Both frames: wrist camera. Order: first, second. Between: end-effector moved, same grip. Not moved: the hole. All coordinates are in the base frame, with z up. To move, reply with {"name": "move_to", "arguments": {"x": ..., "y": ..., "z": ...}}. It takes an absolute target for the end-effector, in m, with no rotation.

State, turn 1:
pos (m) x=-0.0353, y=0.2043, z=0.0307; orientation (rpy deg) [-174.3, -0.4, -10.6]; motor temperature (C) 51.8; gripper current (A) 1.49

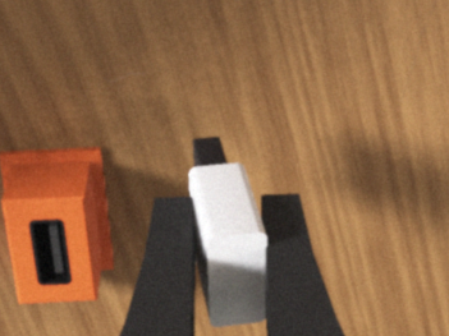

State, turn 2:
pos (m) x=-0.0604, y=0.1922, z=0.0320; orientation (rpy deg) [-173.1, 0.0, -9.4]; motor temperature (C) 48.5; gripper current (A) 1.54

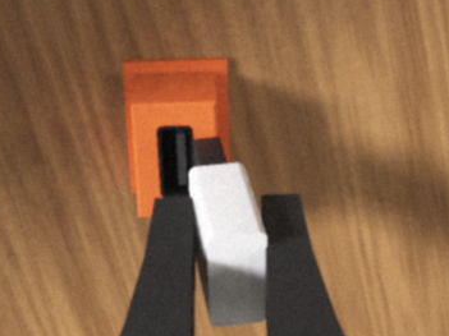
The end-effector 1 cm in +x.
{"name": "move_to", "arguments": {"x": -0.0504, "y": 0.1922, "z": 0.0320}}

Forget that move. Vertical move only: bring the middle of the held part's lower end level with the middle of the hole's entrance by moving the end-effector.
{"name": "move_to", "arguments": {"x": -0.0604, "y": 0.1922, "z": 0.0299}}

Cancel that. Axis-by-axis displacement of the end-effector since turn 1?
x=-0.0251, y=-0.0121, z=0.0013
